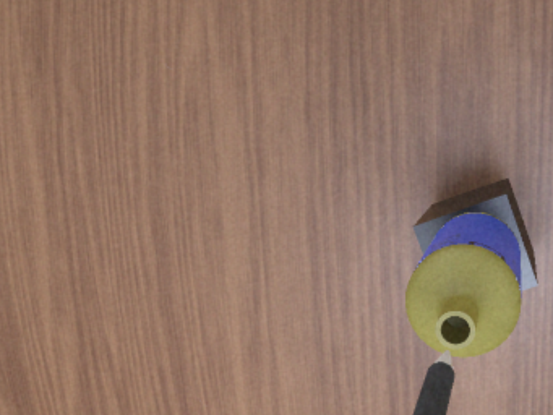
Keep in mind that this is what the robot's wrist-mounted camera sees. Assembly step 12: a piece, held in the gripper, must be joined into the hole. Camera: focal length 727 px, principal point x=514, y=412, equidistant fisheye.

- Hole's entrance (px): x=455, y=330
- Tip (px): x=447, y=352
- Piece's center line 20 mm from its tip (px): x=440, y=377
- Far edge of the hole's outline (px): x=451, y=343
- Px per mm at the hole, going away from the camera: 3.0
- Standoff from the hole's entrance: 22.1 mm
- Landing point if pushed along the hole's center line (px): x=453, y=329
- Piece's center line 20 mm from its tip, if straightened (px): x=440, y=377
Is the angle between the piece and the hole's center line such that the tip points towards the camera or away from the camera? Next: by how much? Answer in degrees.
0 degrees
